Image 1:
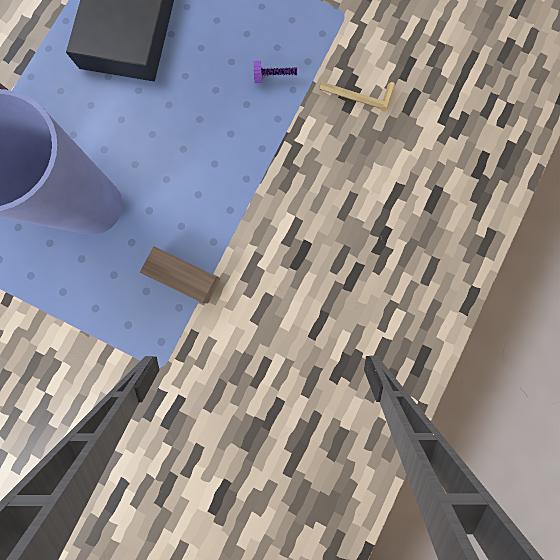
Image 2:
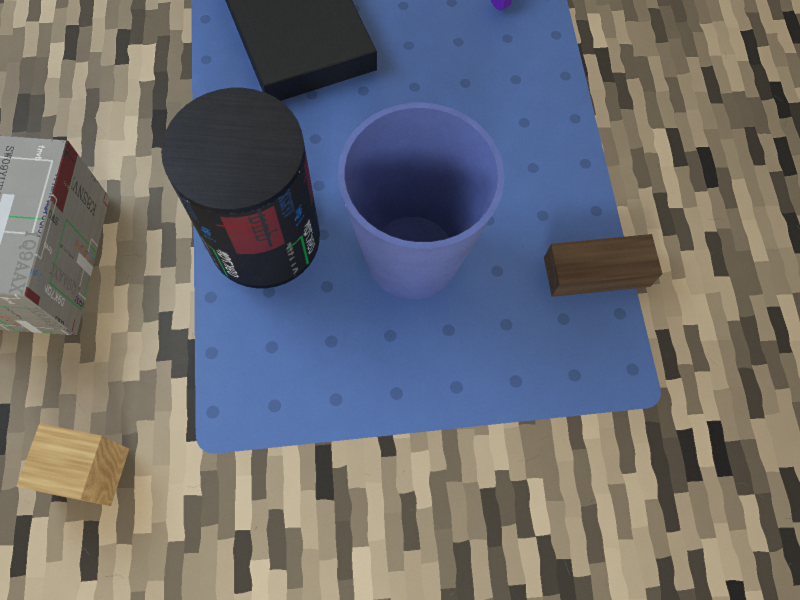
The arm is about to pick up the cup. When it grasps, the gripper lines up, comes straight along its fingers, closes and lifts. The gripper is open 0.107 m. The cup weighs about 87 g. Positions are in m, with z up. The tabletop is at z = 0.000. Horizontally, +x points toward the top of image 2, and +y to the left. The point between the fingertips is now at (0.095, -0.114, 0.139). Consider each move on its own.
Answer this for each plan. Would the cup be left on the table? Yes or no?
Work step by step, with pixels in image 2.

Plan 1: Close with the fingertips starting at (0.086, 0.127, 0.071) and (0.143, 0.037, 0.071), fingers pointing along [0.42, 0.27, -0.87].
Open fingertips: (394, 242) and (547, 156)
Their height above the table: 0.071 m
Way in: a finger hits the cup at (418, 247).
Answer: Yes

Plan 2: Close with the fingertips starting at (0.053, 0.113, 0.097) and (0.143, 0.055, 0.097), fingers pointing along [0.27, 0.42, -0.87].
Open fingertips: (423, 280) and (525, 132)
Their height above the table: 0.097 m
Way in: clear.
The fingers overlap it by 0.015 m from their tips.
They only catch its edge, so the first finger pushes it aside.
Answer: Yes
